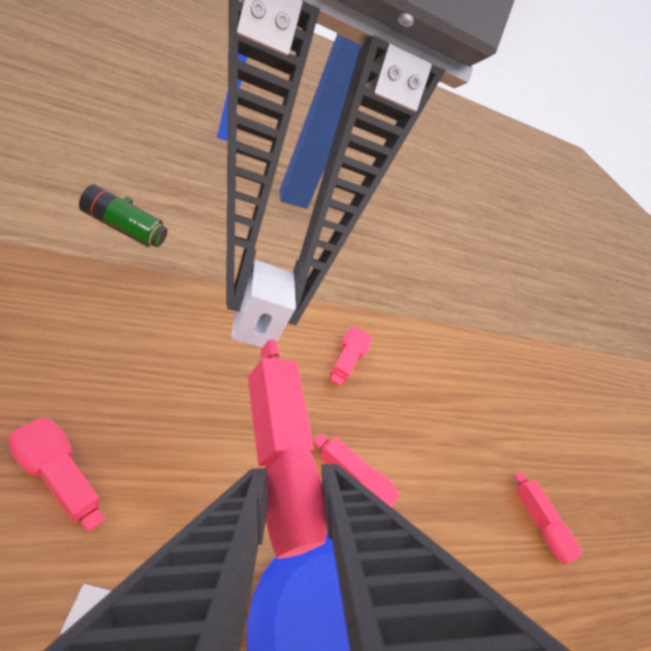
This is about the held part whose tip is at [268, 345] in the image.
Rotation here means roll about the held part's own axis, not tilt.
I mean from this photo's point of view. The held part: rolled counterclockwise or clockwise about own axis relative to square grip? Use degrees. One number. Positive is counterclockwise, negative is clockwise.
-28

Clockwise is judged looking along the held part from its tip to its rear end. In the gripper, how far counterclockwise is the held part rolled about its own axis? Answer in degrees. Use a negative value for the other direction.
28

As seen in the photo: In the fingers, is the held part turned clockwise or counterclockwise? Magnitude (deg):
Clockwise, 28 deg

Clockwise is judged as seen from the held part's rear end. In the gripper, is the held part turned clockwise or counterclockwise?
Clockwise
